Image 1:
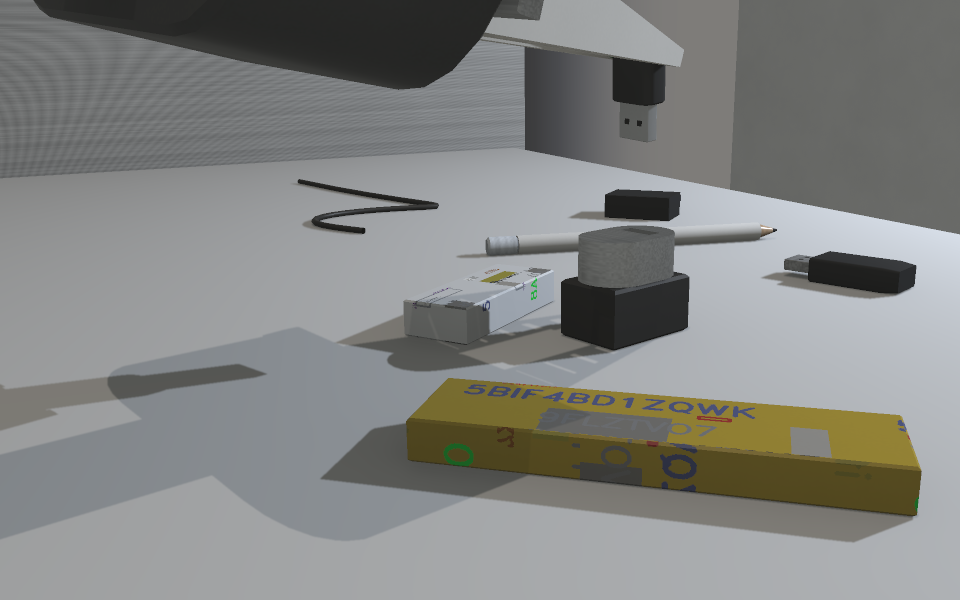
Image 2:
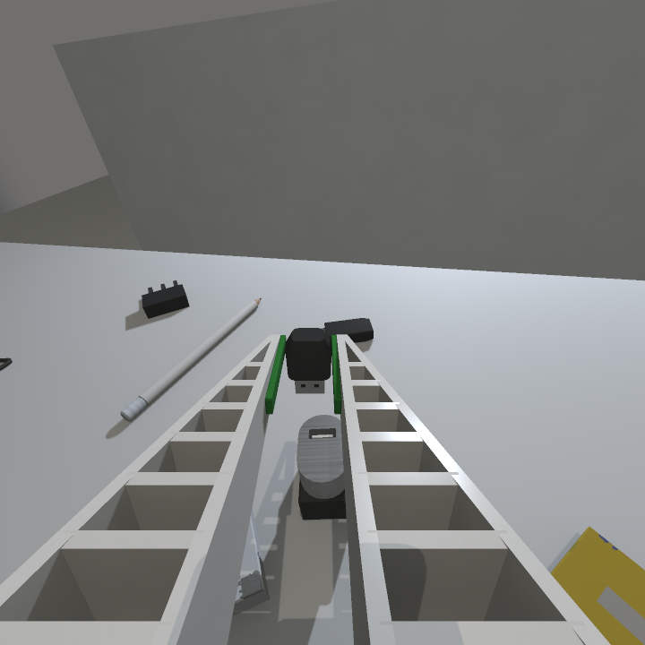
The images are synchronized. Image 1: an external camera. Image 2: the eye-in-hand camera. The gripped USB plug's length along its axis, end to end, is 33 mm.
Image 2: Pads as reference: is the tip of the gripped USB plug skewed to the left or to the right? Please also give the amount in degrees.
0°
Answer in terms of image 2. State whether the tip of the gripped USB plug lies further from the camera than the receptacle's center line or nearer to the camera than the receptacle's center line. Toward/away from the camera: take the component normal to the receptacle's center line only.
further
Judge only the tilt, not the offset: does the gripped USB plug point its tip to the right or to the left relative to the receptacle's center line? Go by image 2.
left
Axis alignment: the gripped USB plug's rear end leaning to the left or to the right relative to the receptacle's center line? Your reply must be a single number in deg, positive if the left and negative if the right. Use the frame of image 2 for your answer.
-4
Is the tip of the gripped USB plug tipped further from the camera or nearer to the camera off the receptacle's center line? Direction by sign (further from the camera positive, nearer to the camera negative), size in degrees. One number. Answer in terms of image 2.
+7
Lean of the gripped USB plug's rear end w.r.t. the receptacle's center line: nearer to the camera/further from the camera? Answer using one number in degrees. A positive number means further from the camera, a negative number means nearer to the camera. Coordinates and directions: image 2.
-7
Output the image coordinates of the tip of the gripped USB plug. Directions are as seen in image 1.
[637, 138]
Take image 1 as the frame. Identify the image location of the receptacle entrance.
[640, 231]
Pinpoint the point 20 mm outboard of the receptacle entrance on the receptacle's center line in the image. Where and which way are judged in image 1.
[641, 170]
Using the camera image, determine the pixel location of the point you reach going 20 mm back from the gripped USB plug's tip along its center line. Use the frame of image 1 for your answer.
[638, 75]
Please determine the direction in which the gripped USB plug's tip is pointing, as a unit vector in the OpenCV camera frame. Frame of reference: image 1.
[0.05, 0.92, 0.38]
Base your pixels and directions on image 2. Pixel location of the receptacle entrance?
[322, 433]
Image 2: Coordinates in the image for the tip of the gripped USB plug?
[310, 389]
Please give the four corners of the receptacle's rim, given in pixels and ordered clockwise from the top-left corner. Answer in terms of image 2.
[309, 429], [335, 428], [336, 437], [308, 438]
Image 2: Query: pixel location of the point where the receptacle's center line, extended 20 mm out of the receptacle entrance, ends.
[318, 405]
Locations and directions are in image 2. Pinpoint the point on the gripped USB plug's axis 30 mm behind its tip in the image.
[308, 340]
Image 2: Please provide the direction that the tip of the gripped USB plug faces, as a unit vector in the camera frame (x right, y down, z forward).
[0.00, 0.72, 0.69]
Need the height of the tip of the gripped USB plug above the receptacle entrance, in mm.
29.8 mm
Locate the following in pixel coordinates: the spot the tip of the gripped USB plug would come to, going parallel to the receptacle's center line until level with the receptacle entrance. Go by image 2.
[317, 432]
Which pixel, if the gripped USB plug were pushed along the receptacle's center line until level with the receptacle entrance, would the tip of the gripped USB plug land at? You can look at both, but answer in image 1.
[635, 230]
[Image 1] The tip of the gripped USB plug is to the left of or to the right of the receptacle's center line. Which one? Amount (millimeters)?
left, 1.4 mm
